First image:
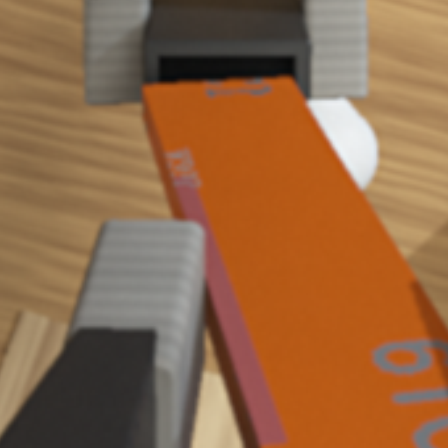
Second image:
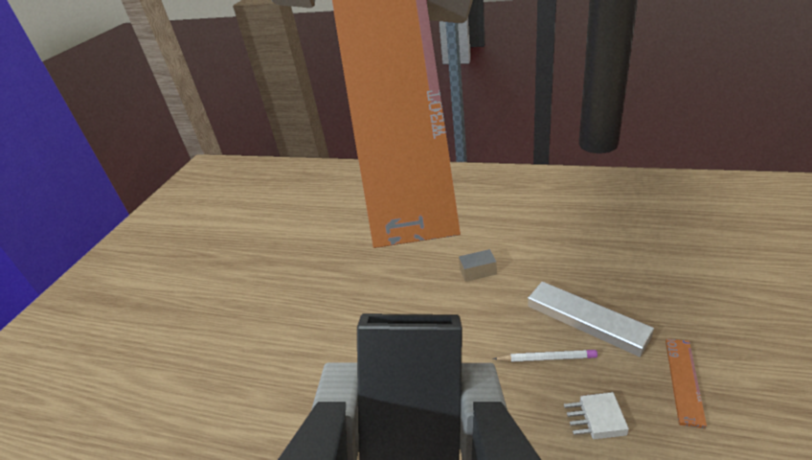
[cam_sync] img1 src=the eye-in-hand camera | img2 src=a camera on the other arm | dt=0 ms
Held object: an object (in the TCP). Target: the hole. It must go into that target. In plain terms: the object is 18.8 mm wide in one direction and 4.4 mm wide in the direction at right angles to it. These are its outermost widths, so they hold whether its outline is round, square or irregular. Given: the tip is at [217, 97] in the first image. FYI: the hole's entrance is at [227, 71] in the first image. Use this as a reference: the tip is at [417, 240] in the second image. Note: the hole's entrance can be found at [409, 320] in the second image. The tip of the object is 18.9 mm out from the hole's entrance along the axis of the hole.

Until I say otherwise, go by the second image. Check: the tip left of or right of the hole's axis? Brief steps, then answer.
Tip at [417, 240], hole at [409, 320]
Gap along the axis ≈ 18.9 mm
Pushed straight in, it lands at [416, 323]
Its miss has a component of 6.7 px right
Scale that way ≈ 4.43 px/mm
Offset = 6.7 / 4.43 = 1.5 mm
Answer: right
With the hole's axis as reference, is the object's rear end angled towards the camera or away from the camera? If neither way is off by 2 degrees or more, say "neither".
away
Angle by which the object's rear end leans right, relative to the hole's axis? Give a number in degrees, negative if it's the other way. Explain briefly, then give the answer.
Tip at [417, 240]
30 mm back along its center line: [395, 100]
If it were straight, that would be at [417, 98]
The difference has a component of 22.8 px left
At about 4.79 px/mm, that's 22.8 / 4.79 = 4.8 mm
Its rear end leans asin(4.8 / 30) = 9° that way, so its tip points right
Answer: -9
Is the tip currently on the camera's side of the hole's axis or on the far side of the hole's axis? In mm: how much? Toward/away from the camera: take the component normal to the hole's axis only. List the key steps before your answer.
The second image: tip at [417, 240], hole at [409, 320]
The first image: tip at [217, 97], hole at [227, 71]
Let g be the gap along the axis, d the offset away from the second image's camera, and s the offset to the right in the second image
s ≈ 1.5 mm
In the second image it looks 17.0 mm out along the axis: 0.94 g + 0.35 d = 17.0
In the first image it looks 3.1 mm out along the axis: 0.27 g + 0.96 d - 0.04 s = 3.1
Solving: g = 18.8 mm, d = -2.0 mm
Answer: 2.0 mm to the camera's side
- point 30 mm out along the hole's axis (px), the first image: [230, 141]
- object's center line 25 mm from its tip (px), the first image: [254, 178]
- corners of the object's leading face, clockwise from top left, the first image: [142, 84], [291, 77], [290, 110], [142, 118]
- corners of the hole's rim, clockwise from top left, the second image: [368, 316], [451, 316], [452, 324], [366, 323]
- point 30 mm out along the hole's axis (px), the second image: [410, 188]
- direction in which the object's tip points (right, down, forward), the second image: [0.16, 0.98, 0.11]
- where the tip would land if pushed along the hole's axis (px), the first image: [216, 58]
